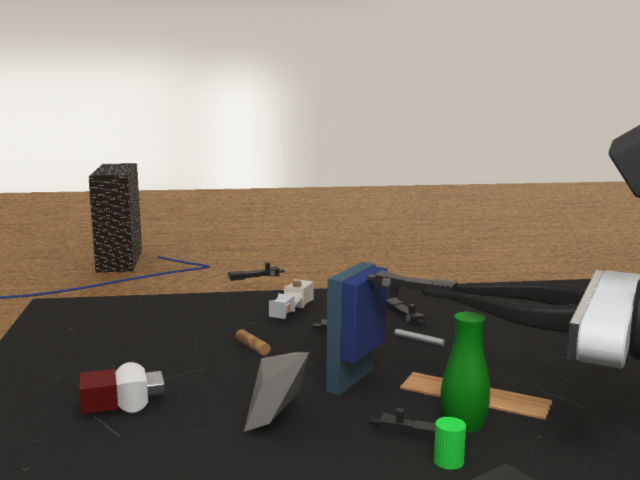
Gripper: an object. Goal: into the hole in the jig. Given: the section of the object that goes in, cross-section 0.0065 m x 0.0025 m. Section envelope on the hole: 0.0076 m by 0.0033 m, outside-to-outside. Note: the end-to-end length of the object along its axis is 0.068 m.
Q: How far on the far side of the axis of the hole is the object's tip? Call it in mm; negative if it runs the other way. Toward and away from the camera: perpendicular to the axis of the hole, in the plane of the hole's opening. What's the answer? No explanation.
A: -9.4
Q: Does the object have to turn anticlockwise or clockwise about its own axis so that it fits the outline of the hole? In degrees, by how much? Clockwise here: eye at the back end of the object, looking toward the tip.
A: Hard to tell from this view: somewhere between 38 degrees clockwise and 17 degrees anticlockwise. A closer look or another angle would help.
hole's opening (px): (371, 287)
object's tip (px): (368, 276)
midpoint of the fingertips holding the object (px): (426, 287)
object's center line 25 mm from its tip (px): (399, 281)
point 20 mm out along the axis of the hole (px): (394, 291)
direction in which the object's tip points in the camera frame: [-0.89, -0.11, 0.44]
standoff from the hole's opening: 0.4 mm
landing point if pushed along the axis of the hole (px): (368, 276)
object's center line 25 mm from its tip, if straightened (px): (398, 282)
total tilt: 5 degrees
